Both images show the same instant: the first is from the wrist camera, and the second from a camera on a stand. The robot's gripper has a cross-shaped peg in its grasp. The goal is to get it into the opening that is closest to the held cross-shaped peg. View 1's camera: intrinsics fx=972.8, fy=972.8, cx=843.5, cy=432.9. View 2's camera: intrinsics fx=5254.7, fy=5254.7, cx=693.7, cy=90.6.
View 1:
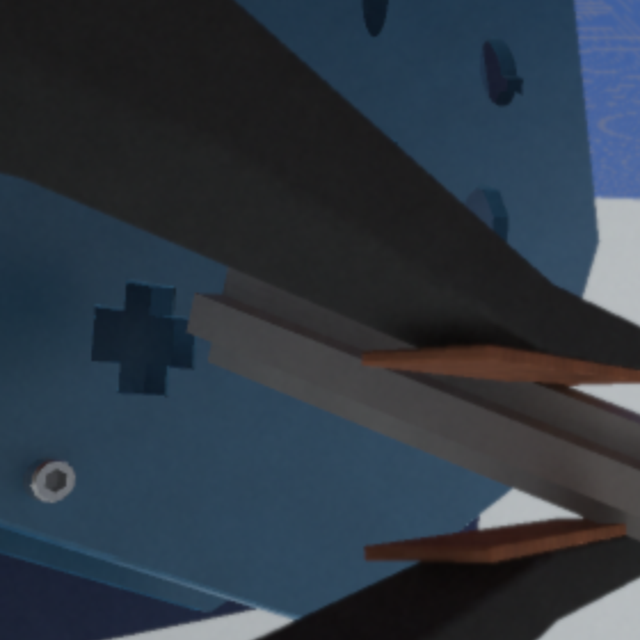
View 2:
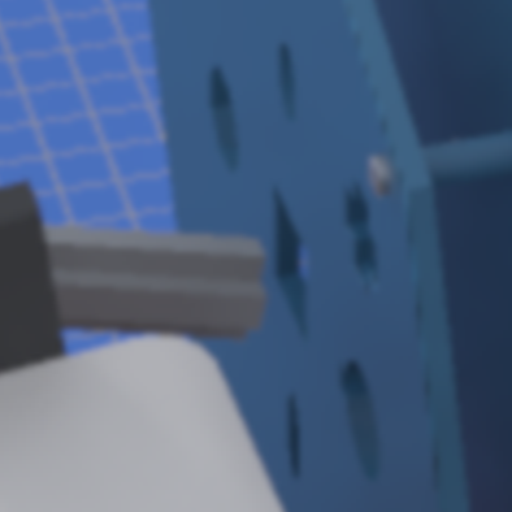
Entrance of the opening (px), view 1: (147, 338)
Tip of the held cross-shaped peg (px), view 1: (234, 313)
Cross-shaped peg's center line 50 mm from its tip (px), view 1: (599, 459)
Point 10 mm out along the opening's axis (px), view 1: (213, 343)
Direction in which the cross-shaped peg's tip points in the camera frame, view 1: [-0.92, -0.34, 0.19]
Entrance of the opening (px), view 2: (360, 235)
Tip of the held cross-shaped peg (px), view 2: (250, 289)
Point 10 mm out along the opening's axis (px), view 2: (283, 249)
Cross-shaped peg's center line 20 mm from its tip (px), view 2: (97, 279)
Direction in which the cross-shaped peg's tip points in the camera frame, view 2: [0.91, 0.07, 0.41]
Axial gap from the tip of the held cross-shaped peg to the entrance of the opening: 14.8 mm
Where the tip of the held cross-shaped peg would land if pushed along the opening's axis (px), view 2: (365, 268)
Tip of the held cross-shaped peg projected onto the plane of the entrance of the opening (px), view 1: (134, 307)
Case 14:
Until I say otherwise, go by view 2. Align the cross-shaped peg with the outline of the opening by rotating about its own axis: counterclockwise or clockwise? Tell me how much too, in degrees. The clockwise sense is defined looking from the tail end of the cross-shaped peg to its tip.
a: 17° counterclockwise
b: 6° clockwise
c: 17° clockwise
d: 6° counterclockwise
b
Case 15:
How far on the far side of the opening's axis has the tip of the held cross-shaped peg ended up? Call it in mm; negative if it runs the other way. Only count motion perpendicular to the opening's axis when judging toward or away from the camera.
0.6
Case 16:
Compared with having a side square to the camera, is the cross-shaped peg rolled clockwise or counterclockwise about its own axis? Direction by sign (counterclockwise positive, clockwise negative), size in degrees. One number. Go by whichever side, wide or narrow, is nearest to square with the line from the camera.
-28
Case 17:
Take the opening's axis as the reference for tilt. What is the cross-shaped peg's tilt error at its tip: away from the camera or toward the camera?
The tip is off by 9° away from the camera.
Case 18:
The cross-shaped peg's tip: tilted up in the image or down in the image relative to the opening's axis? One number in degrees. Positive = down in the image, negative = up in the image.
13
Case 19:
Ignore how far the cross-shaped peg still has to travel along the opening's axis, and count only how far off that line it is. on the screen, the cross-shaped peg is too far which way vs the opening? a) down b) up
a
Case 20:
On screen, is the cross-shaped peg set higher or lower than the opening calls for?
lower
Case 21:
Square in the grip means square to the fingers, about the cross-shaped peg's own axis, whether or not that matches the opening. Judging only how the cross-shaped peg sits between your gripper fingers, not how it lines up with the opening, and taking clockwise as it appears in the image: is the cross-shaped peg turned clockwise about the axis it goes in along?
No
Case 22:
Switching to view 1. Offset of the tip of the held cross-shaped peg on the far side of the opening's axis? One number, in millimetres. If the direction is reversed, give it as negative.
-1.9
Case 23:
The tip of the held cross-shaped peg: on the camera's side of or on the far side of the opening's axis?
Camera's side
